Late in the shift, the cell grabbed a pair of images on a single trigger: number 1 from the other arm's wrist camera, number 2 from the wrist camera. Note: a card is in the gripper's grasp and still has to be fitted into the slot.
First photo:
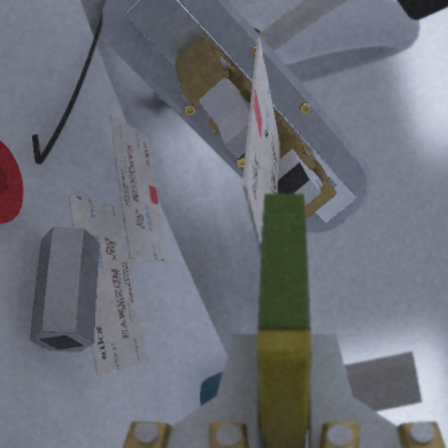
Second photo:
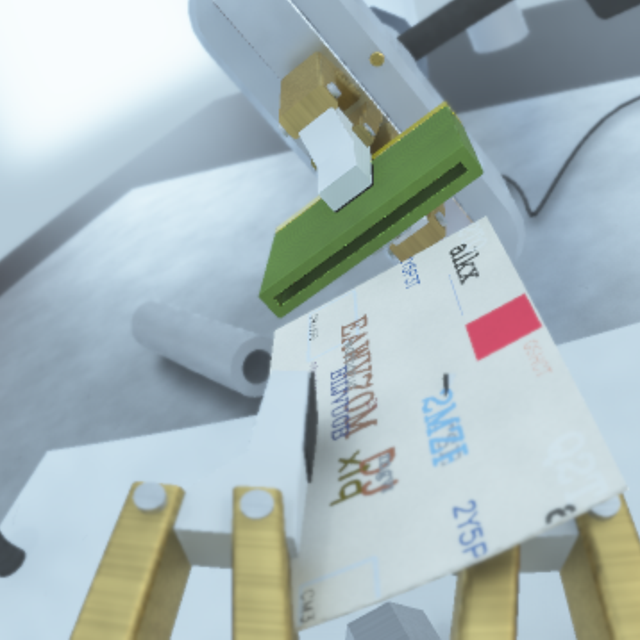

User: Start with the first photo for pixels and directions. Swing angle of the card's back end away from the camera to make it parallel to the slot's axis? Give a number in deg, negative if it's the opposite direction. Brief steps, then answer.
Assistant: Leading end at [264, 268]
50 mm back along its center line: [268, 155]
If it were straight, that would be at [269, 163]
The difference has a component of 7.5 px nearer to the camera
At about 2.6 px/mm, that's 7.5 / 2.6 = 2.9 mm
Its back end leans asin(2.9 / 50) = 3° that way, so its leading end points further from the camera
Answer: 3
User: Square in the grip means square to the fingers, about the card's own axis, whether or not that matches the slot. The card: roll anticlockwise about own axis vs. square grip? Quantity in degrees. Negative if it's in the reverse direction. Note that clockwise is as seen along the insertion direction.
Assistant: 30
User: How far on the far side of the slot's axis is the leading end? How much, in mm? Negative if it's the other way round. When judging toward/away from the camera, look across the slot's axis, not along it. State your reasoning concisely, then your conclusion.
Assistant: The first photo: leading end at [264, 268], slot at [284, 298]
The second photo: leading end at [378, 276], slot at [366, 237]
Let g be the gap along the axis, d the offset away from the first photo's camera, and s the offset to the right in the first photo
s ≈ -5.0 mm
In the first photo it looks 7.7 mm out along the axis: 0.72 g - 0.69 d - 0.02 s = 7.7
In the second photo it looks 8.7 mm out along the axis: 0.42 g + 0.58 d - 0.7 s = 8.7
Solving: g = 11.3 mm, d = 0.8 mm
Answer: 0.8
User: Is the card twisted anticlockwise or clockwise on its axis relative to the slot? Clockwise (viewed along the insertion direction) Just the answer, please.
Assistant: clockwise
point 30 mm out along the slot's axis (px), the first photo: [284, 220]
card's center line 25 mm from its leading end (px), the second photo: [387, 334]
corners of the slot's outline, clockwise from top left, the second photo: [273, 298], [460, 162], [467, 170], [280, 305]
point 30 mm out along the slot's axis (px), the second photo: [367, 302]
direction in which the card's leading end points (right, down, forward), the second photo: [-0.05, -0.36, 0.93]
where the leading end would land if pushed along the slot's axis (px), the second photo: [377, 253]
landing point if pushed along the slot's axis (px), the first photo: [263, 300]
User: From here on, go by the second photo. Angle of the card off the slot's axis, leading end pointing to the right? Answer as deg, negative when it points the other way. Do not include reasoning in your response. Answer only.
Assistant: -3
